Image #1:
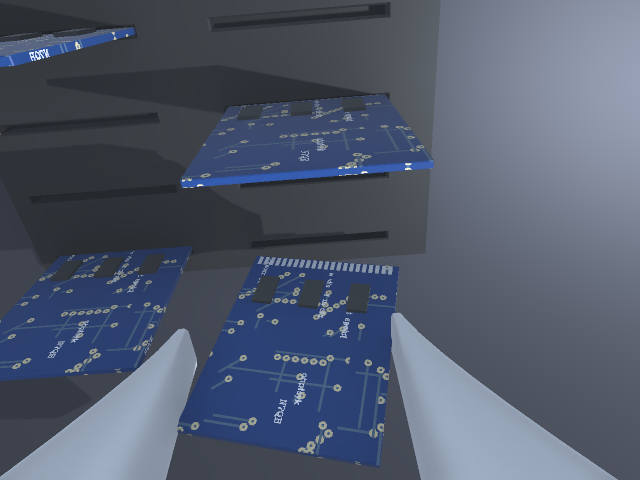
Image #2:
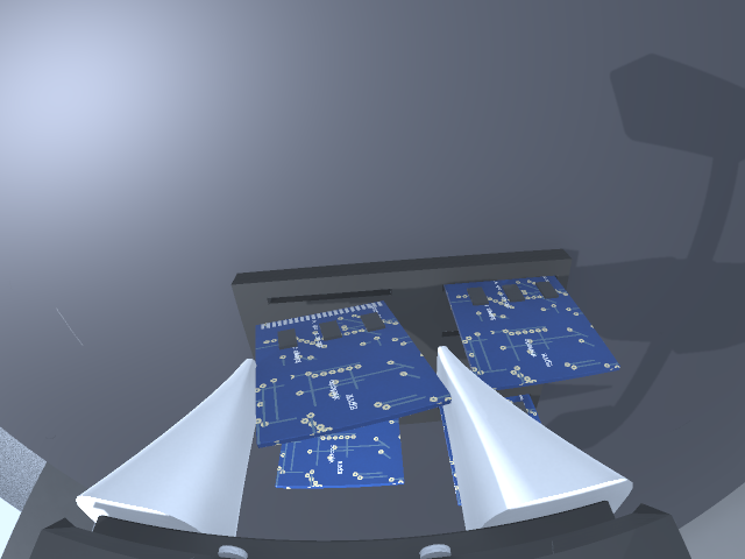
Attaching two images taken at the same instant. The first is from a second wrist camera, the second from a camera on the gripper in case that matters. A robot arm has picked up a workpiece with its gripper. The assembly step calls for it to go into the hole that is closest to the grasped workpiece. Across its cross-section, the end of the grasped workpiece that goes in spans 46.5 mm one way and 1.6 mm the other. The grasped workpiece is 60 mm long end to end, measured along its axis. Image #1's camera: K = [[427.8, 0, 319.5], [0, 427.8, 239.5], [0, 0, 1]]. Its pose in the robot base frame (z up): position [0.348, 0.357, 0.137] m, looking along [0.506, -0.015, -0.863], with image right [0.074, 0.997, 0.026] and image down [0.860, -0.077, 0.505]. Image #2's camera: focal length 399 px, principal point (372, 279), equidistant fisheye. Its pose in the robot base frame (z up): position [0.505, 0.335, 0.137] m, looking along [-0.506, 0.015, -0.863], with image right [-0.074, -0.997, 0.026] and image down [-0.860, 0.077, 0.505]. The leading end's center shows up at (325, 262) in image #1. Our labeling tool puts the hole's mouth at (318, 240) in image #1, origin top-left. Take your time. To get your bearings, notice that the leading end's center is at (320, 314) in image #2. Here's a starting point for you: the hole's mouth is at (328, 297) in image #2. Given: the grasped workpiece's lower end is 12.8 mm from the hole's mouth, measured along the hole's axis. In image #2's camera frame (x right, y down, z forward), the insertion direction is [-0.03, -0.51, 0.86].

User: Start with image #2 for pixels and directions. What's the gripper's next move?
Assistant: Swing the workpiece's rear end 11.4 degrees left and 11.8 degrees to the far side, pivoting on its leading end. Shift the workpiece 2.2 mm right and 0.5 mm to the far side. Then push it straight in.

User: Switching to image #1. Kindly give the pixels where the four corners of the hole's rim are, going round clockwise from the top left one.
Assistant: (249, 242), (387, 231), (387, 238), (250, 248)

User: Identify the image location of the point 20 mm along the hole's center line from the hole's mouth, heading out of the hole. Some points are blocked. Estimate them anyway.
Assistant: (320, 273)

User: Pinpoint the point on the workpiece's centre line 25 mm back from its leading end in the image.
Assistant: (308, 322)

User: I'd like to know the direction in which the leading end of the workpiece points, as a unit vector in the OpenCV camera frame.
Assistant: [0.20, -0.63, 0.75]

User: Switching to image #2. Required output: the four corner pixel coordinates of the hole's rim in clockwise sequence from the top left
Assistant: (268, 298), (390, 289), (391, 295), (269, 304)

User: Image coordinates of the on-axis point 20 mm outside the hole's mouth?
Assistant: (324, 329)

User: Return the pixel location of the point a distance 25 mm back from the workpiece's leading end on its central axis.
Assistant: (332, 349)

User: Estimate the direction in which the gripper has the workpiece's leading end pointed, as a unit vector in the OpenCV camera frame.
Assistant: [-0.25, -0.34, 0.91]

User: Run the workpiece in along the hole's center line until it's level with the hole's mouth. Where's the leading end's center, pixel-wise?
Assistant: (323, 295)

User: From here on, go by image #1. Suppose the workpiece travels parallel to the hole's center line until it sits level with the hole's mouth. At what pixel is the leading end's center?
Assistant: (324, 242)

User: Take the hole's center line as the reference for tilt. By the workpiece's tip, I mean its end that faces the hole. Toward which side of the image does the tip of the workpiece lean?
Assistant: Right

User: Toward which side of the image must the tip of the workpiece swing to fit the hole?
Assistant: Left
